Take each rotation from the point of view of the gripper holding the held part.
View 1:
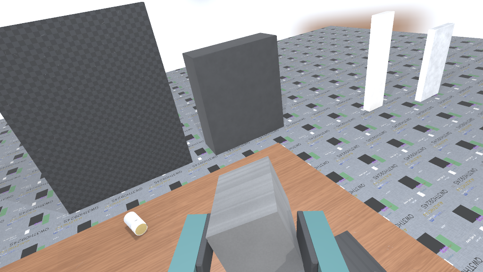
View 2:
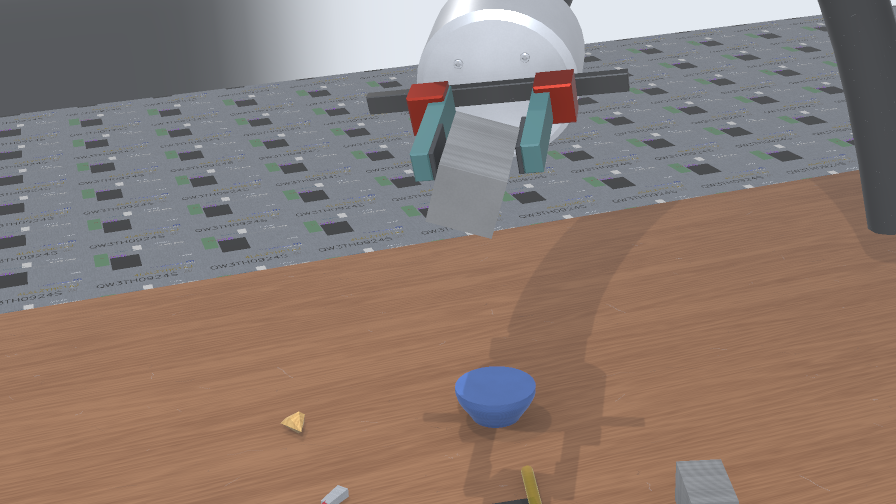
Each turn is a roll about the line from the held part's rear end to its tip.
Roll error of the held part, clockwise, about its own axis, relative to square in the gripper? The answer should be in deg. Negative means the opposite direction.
-22
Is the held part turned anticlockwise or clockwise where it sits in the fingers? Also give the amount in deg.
Anticlockwise, 22°
